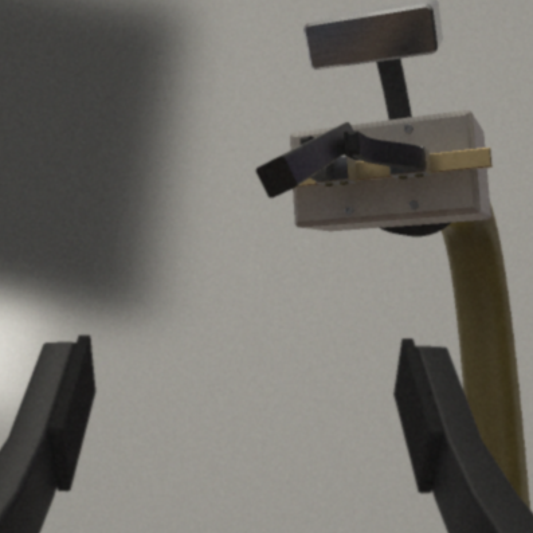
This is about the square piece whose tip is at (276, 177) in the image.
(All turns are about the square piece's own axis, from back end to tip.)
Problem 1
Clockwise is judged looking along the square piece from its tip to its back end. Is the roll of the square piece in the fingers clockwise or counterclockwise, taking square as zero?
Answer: Counterclockwise

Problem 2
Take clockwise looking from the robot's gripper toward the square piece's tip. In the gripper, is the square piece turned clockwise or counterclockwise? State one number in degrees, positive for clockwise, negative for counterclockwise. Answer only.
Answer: 18.4

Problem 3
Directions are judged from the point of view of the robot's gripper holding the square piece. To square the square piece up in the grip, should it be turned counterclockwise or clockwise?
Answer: Counterclockwise
